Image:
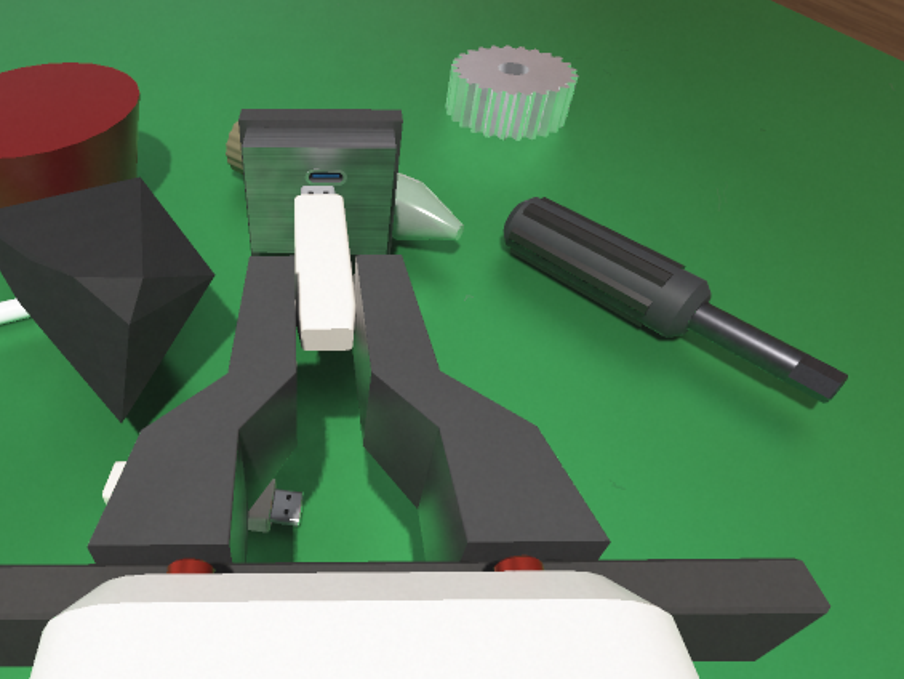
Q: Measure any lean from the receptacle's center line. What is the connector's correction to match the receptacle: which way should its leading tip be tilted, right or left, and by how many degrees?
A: Right, 4 degrees
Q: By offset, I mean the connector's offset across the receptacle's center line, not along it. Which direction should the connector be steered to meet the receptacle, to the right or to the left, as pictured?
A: It should be steered to the right.
